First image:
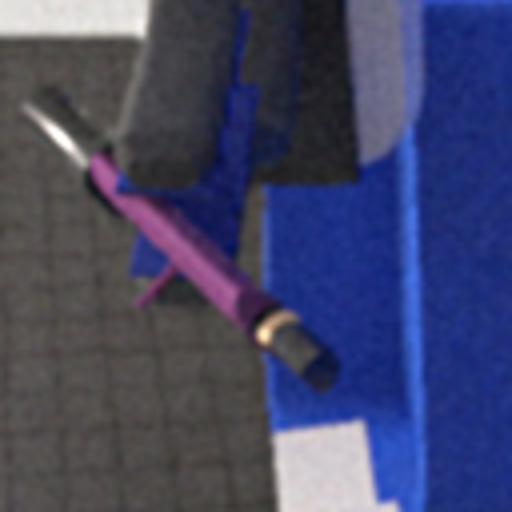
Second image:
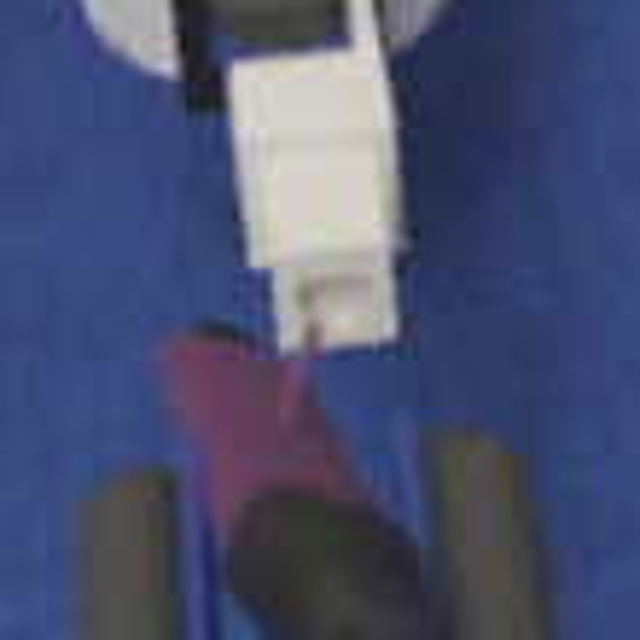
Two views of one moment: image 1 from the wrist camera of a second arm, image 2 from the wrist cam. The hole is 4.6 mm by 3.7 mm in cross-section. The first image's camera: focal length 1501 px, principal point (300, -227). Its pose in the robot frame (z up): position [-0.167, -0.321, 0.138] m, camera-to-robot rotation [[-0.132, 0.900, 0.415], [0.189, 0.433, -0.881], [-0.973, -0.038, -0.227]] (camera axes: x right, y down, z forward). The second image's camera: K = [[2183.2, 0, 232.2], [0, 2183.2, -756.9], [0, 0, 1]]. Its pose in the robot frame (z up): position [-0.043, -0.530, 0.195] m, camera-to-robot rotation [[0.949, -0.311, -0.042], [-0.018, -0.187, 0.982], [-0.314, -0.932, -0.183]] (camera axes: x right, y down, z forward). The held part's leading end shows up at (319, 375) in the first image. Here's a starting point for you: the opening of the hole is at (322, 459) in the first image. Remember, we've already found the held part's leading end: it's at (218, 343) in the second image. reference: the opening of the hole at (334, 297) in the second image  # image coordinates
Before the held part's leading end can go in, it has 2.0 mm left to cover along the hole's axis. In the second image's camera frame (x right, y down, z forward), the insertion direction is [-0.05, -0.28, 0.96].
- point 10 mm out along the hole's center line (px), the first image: (310, 366)
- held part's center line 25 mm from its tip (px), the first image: (178, 238)
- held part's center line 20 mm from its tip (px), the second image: (265, 443)
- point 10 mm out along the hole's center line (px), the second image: (350, 423)
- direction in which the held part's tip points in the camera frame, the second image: [-0.13, 0.22, 0.97]
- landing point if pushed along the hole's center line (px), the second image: (217, 318)
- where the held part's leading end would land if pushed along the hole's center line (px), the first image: (322, 394)
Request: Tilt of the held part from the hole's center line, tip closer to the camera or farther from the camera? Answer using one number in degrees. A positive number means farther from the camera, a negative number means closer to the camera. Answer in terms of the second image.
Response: 28.5
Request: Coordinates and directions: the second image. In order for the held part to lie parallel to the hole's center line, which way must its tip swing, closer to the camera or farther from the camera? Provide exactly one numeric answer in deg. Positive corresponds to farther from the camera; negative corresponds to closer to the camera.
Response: -28.5
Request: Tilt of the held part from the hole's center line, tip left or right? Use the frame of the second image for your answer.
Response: left
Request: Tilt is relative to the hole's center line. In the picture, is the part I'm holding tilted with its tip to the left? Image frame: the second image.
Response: Yes
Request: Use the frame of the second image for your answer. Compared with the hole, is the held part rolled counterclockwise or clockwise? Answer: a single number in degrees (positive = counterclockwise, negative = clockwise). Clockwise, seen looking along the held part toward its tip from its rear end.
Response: -28.4
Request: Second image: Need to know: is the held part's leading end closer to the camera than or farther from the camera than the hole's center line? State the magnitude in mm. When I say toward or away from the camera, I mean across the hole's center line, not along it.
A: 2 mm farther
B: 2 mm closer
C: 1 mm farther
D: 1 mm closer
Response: C
